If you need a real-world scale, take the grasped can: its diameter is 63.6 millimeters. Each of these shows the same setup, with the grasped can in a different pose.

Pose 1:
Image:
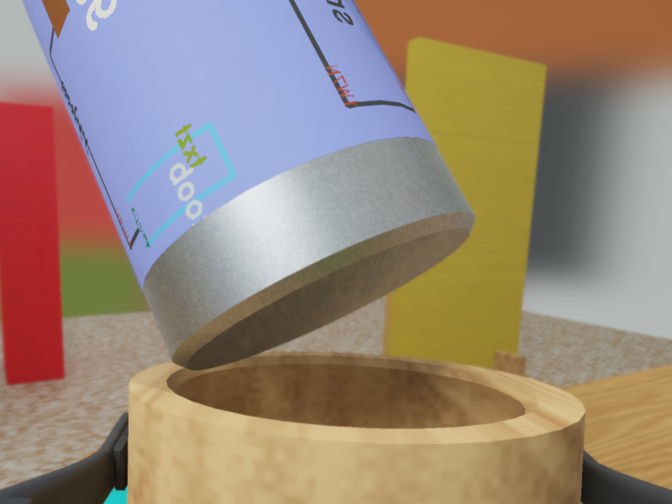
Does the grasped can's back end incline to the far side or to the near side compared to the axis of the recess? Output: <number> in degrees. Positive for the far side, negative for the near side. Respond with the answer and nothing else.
11

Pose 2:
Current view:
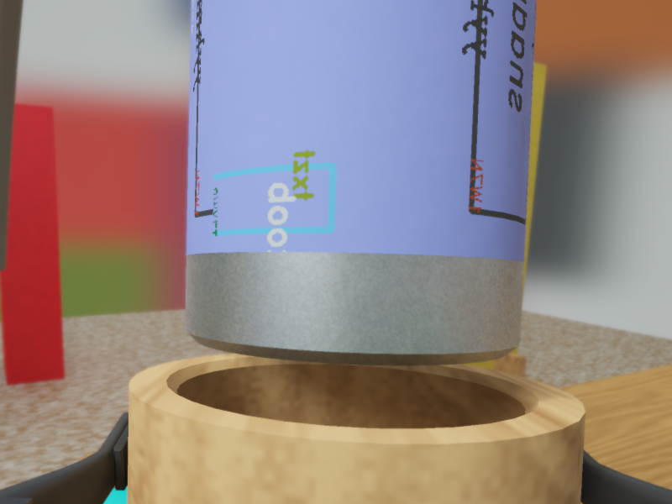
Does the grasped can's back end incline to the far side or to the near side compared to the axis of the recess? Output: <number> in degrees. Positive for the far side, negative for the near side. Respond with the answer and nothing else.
0

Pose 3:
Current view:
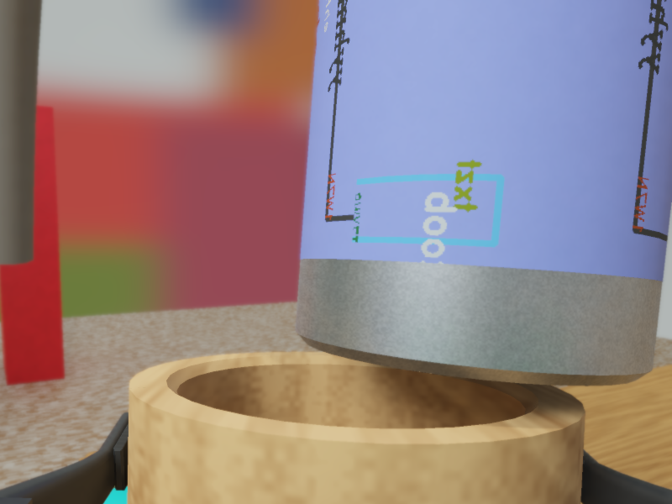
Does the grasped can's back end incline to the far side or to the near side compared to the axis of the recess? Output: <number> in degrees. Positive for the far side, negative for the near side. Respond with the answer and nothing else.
0

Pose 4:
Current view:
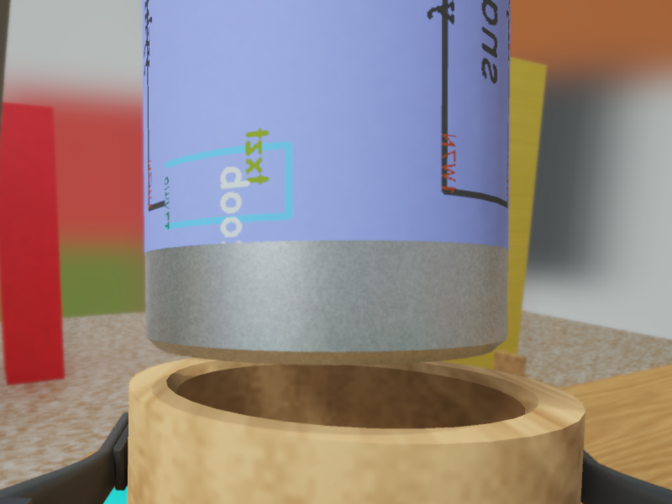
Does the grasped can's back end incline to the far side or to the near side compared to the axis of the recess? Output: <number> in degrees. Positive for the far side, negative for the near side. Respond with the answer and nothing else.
1

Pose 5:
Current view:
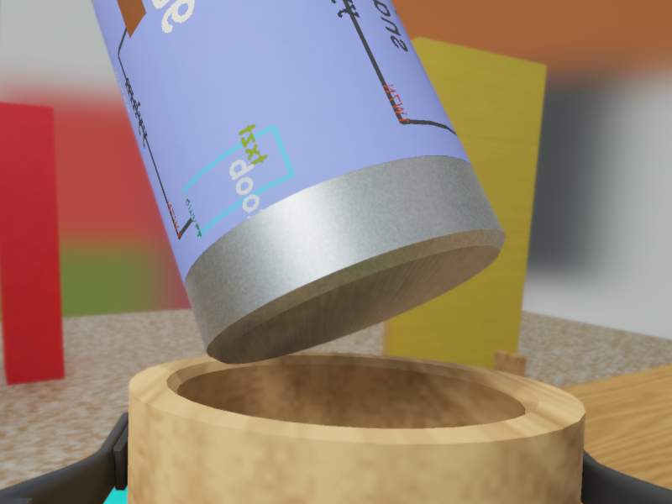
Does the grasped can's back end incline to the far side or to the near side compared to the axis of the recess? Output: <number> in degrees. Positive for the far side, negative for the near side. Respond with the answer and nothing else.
13

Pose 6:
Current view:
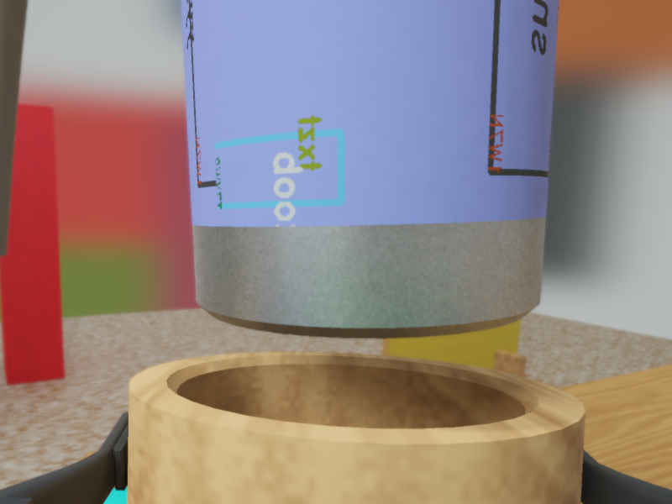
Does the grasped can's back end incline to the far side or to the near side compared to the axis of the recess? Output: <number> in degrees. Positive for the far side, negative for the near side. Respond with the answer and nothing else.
-8

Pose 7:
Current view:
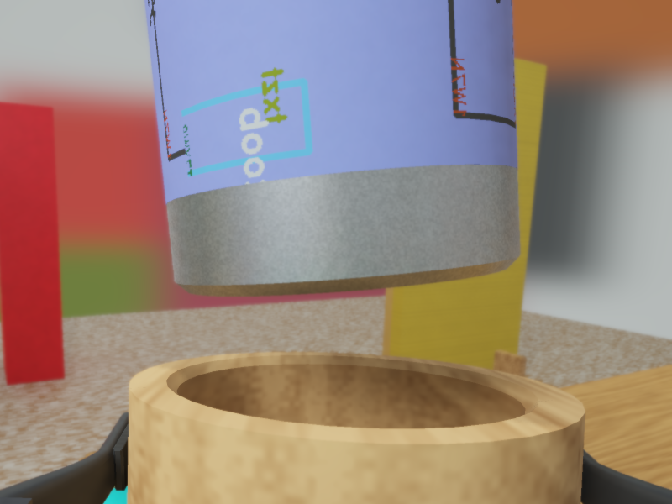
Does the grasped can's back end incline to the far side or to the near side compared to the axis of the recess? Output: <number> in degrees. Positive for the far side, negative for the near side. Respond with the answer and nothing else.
-5

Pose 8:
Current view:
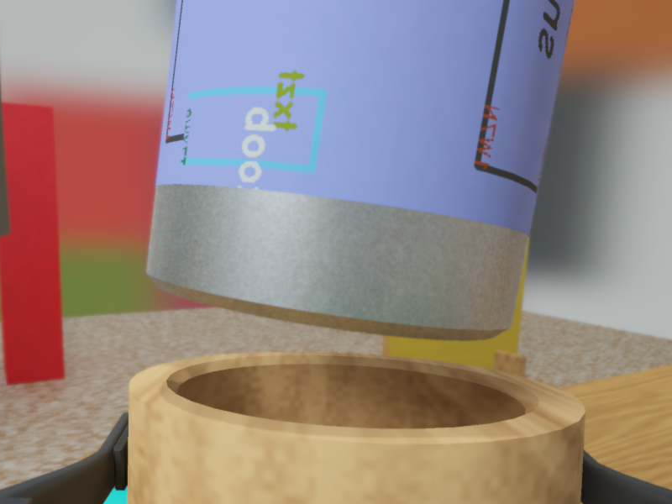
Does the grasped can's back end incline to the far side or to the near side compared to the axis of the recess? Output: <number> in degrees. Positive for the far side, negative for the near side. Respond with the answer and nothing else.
-3
